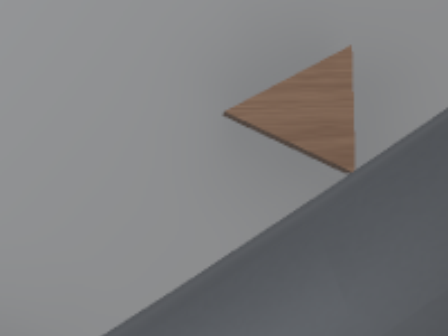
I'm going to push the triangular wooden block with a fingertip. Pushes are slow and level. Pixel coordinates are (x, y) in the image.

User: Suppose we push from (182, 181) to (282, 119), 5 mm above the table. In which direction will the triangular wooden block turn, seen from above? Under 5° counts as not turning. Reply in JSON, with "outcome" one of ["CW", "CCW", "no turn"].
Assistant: {"outcome": "CW"}
